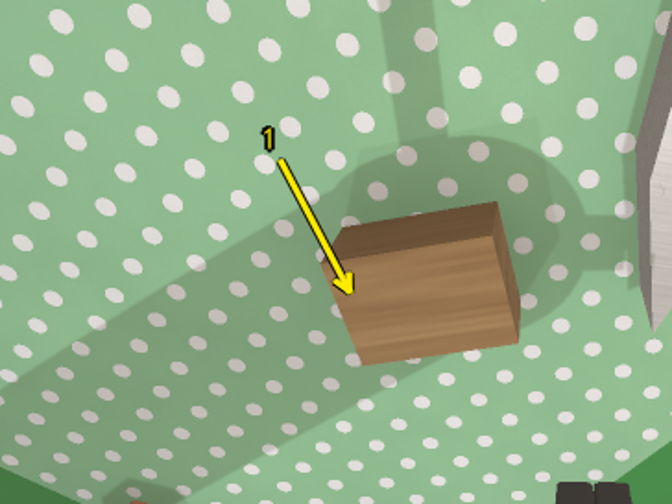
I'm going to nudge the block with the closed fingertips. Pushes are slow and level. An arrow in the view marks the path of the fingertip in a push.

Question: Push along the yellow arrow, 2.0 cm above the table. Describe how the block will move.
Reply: It slides, and turns counterclockwise by about 30° (seen from above).
